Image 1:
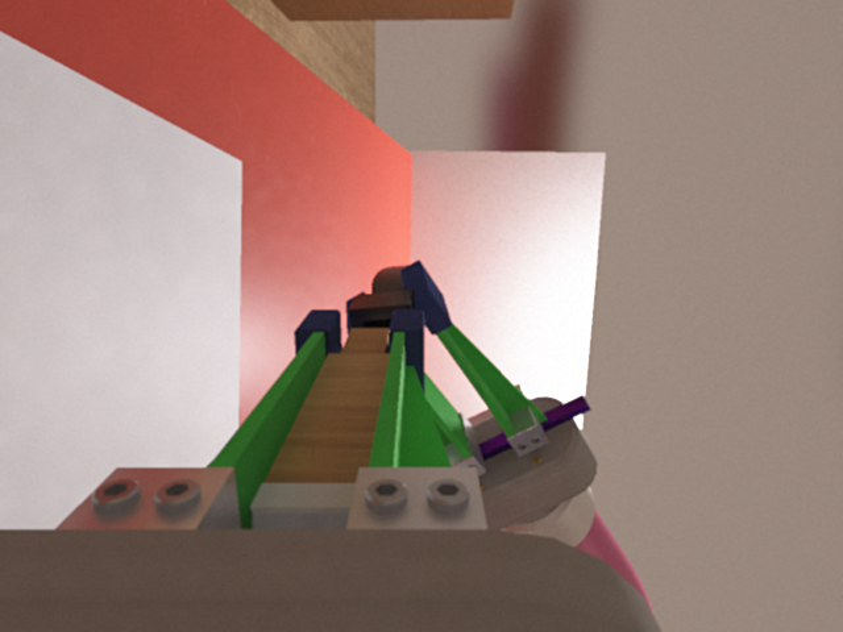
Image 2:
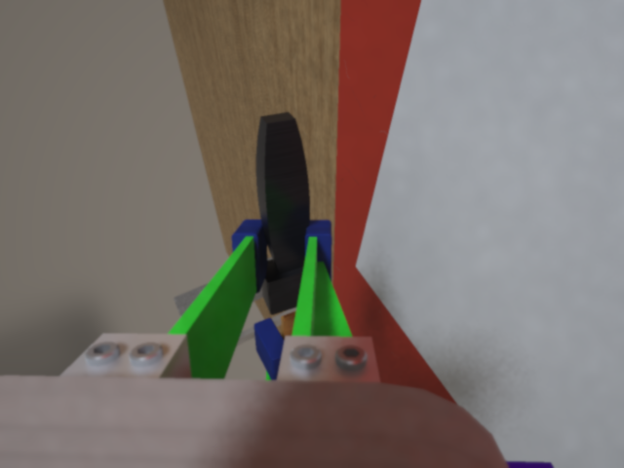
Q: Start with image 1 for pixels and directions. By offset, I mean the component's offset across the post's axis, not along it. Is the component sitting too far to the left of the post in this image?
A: No

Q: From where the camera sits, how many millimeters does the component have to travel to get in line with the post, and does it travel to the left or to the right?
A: 3.1 mm, to the left

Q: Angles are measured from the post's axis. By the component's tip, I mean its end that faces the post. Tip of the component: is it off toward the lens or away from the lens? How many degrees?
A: Away from the lens, 2°
